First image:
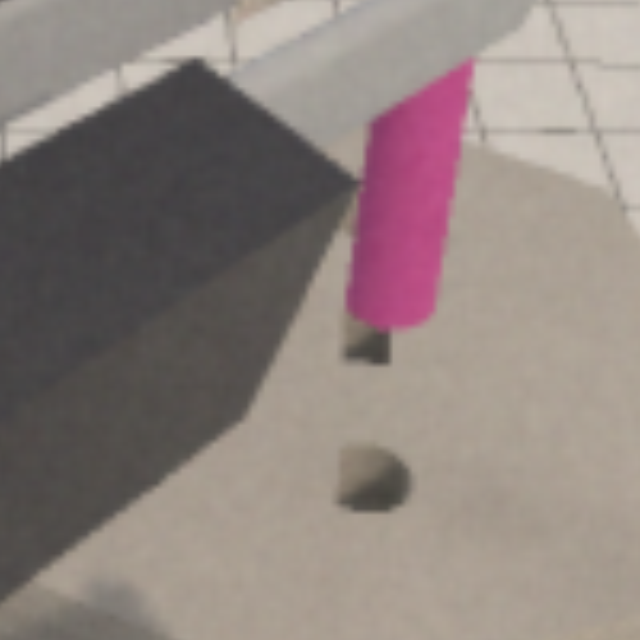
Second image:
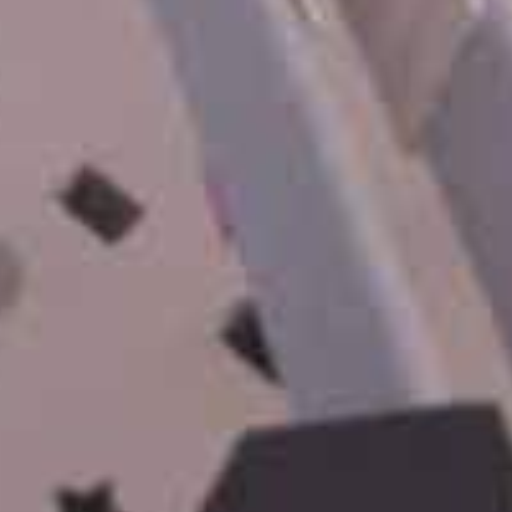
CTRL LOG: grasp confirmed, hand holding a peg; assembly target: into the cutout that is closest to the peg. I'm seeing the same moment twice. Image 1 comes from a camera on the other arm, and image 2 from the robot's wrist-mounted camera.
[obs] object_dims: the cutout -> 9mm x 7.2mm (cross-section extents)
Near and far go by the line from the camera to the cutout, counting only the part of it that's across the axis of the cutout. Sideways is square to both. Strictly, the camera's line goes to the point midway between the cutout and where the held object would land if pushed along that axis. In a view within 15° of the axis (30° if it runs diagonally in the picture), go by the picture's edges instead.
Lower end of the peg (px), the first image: (387, 304)
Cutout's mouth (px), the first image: (365, 478)
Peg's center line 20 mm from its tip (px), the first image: (415, 115)
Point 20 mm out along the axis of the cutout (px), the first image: (389, 322)
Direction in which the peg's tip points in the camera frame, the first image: [-0.09, 0.77, 0.63]
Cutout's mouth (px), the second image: (267, 342)
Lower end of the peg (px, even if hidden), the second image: (242, 202)
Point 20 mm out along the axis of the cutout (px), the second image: (299, 227)
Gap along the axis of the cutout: 17.1 mm
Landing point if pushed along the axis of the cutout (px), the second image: (220, 300)
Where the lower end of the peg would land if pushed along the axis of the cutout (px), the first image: (367, 436)

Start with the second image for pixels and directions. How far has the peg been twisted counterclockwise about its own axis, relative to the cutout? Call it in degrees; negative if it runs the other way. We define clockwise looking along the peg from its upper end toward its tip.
-35

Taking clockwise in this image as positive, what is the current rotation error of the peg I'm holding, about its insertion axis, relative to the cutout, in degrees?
+35°

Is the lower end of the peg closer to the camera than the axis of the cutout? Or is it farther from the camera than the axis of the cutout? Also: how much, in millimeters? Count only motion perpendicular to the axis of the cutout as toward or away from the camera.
Farther, 2.8 mm

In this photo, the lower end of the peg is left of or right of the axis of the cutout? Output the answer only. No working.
Left

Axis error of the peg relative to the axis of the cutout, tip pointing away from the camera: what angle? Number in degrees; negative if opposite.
-4

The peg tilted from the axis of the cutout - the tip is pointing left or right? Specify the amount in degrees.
Right, 6°

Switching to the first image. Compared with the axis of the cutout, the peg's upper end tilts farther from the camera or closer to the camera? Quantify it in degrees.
Farther, 7°
